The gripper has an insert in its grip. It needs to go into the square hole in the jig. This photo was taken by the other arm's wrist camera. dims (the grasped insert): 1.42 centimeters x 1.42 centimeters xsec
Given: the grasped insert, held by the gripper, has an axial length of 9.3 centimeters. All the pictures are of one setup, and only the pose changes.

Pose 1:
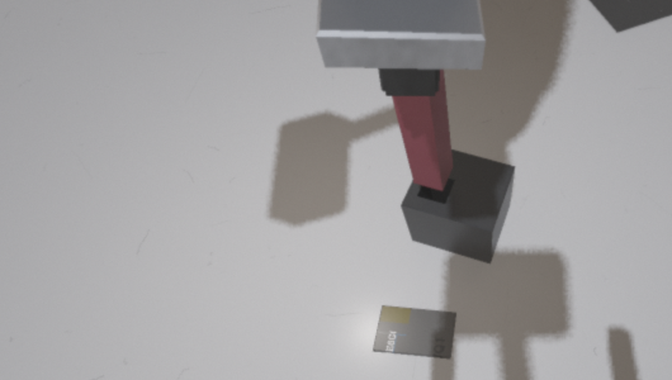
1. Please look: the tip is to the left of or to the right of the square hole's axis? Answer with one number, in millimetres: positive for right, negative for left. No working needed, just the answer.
-0.2
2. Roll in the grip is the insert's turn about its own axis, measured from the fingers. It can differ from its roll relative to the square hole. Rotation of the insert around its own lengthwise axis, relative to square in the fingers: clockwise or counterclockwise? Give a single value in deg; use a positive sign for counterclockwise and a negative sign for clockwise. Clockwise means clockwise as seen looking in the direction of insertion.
-24
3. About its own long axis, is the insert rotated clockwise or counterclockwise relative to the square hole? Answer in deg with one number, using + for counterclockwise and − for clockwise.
0
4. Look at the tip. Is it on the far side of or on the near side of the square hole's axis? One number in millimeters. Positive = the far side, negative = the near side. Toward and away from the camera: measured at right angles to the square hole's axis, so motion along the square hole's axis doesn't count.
0.0
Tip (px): (433, 174)
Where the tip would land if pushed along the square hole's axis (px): (435, 188)

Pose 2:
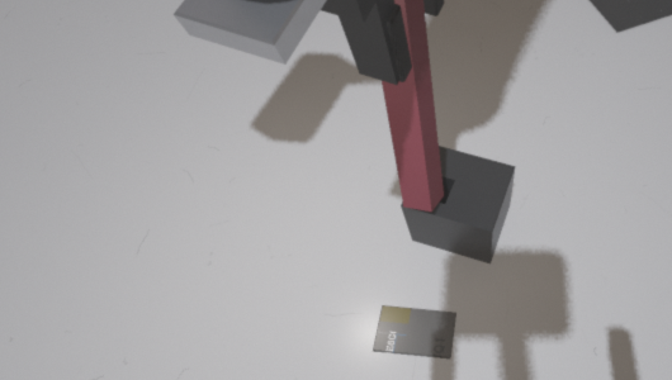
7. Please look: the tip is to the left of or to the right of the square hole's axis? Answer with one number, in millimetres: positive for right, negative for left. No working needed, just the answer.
-6.9
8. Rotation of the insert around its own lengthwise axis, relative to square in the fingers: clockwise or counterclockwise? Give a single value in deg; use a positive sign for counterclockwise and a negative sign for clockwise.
4
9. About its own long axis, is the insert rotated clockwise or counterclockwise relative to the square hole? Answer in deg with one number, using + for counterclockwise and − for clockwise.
-1
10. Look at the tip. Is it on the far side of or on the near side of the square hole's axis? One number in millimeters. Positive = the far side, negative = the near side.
-8.7
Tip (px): (424, 201)
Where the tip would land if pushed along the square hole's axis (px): (425, 205)

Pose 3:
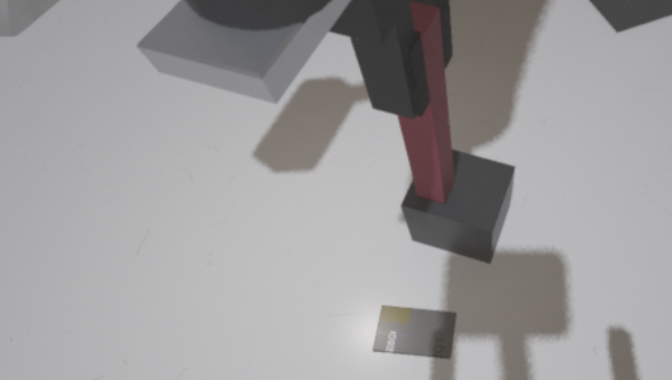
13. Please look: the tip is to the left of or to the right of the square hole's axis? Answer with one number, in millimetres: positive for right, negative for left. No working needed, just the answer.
0.0
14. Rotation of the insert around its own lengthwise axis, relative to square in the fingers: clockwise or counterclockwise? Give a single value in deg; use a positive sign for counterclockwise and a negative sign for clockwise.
0
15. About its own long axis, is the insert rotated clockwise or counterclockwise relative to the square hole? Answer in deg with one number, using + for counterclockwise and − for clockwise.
0
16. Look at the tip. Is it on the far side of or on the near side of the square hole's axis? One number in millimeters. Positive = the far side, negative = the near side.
0.0
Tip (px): (436, 187)
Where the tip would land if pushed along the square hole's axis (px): (436, 188)

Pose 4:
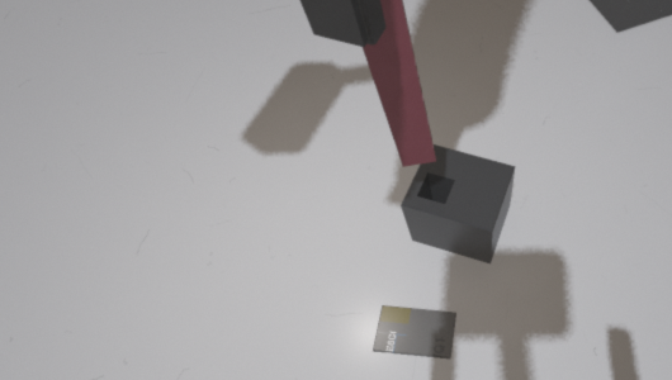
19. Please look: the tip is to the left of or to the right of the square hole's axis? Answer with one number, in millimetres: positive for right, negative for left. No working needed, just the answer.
-5.2
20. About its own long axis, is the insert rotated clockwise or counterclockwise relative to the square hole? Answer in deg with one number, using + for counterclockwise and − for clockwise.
29
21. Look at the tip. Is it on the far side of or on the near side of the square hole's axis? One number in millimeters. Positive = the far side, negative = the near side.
2.1
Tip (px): (417, 150)
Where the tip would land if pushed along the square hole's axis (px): (424, 186)

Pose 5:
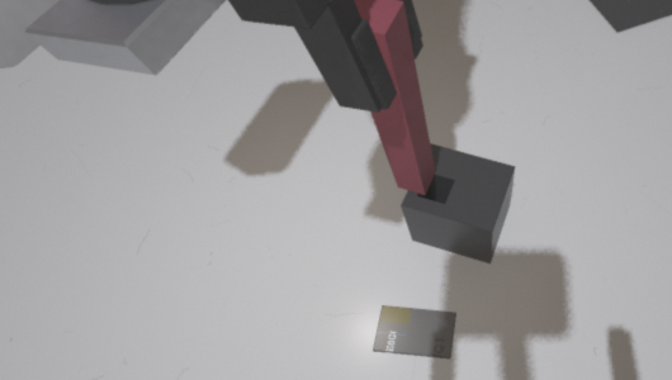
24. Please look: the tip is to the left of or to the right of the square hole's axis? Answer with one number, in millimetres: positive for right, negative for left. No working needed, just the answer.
-8.4
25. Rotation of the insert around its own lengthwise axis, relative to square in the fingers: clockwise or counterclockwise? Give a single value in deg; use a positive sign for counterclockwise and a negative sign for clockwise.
0
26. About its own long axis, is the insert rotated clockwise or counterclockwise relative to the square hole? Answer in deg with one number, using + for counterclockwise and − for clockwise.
0
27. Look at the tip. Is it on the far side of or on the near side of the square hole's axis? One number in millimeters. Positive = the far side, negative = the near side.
6.0
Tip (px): (416, 179)
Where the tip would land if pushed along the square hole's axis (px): (417, 181)

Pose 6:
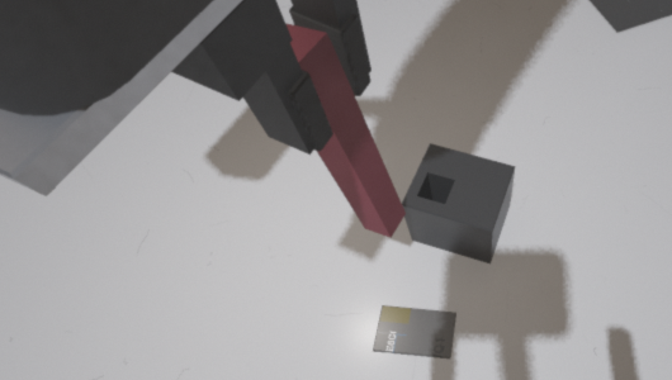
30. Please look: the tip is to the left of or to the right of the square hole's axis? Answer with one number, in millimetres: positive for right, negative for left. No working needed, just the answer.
-27.3
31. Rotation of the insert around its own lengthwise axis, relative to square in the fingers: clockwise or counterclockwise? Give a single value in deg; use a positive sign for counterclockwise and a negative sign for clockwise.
0
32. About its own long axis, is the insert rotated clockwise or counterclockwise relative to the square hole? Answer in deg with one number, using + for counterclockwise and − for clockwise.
-6
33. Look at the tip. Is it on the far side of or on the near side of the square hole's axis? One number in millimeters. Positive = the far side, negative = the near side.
-11.5
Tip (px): (385, 221)
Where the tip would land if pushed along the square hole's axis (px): (386, 222)

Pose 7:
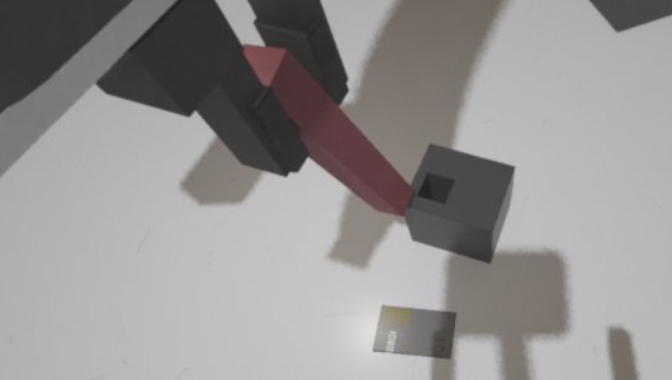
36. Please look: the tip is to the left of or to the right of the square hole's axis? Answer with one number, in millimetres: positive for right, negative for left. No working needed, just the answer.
-20.4
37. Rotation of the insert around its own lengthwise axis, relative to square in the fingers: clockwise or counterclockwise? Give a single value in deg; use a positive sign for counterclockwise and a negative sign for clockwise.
-1
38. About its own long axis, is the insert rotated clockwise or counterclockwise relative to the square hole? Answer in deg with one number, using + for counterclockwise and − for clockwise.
0
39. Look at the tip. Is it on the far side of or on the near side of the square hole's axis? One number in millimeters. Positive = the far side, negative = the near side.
-4.8
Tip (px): (394, 200)
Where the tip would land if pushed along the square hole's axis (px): (396, 205)

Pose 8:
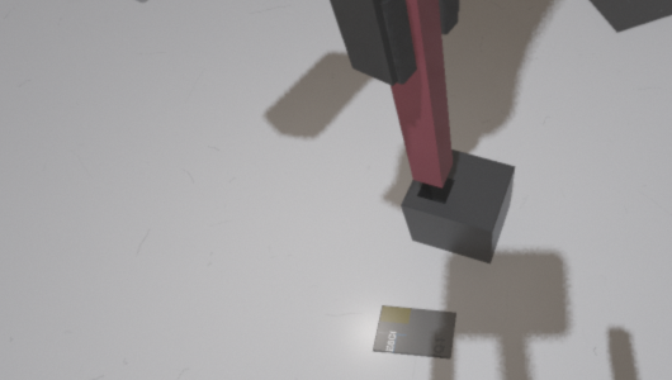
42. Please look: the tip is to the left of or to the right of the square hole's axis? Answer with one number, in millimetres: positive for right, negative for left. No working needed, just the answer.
-0.1
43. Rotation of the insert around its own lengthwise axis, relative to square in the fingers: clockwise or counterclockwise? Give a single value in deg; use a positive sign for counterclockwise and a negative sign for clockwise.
11
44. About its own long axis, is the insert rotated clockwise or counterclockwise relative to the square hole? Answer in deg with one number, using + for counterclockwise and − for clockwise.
0
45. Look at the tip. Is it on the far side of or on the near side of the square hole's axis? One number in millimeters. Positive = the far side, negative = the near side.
0.1
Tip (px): (433, 171)
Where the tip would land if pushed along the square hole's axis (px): (435, 187)
